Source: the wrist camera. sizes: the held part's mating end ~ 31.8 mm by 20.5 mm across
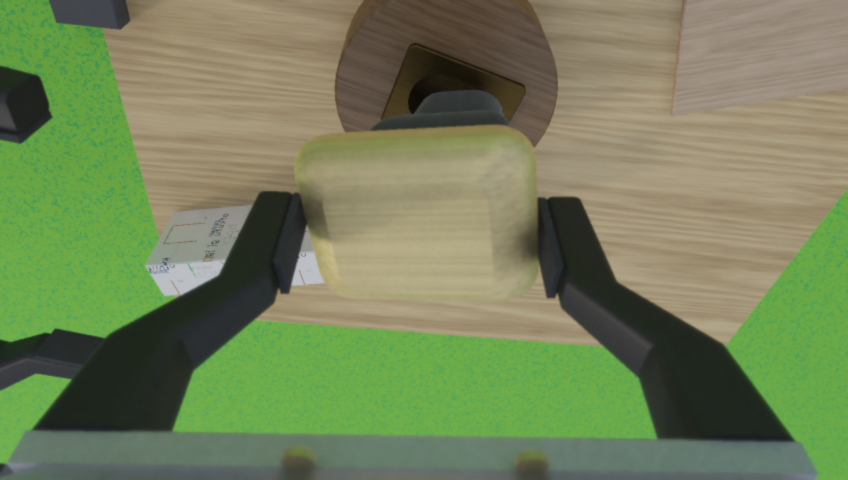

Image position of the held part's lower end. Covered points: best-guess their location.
(460, 117)
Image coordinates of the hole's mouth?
(451, 107)
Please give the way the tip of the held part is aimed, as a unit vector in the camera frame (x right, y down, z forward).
[0.19, -0.50, 0.85]
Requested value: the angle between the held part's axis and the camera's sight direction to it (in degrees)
20
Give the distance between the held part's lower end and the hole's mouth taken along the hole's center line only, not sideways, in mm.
8.6
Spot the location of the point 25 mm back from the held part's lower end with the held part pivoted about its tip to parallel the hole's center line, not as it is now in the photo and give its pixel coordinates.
(463, 155)
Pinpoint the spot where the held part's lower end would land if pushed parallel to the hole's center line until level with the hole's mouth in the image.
(459, 105)
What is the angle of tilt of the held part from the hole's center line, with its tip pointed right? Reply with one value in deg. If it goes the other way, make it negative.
10
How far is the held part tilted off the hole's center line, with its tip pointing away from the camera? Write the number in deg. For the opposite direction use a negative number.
12
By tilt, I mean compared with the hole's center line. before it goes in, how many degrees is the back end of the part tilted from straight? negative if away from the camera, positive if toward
+12°
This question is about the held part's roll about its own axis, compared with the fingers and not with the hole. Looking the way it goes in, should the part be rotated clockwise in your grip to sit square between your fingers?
Yes
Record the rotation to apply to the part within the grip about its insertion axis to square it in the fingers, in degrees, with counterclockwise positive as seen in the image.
-8°
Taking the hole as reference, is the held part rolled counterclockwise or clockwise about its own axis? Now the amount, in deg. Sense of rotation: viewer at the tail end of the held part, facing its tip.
30° counterclockwise
